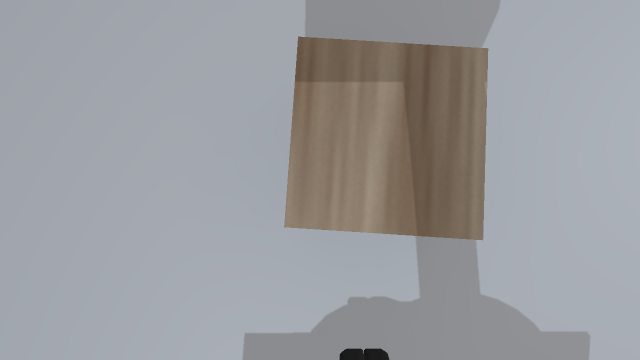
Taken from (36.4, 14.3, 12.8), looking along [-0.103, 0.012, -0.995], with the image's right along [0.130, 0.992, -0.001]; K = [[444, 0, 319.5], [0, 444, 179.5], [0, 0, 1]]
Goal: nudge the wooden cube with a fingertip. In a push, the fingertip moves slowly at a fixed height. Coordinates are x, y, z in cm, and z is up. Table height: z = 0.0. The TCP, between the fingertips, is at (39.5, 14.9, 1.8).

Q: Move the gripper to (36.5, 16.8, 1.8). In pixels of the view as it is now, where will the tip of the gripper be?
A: (422, 217)

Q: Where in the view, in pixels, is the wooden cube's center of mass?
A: (376, 152)

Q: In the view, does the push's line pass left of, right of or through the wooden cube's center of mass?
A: Right of it

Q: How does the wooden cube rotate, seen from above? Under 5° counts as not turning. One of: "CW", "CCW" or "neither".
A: CCW

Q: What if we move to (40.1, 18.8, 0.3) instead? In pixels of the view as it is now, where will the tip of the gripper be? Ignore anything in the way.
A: (503, 338)

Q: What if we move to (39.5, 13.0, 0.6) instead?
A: (287, 349)
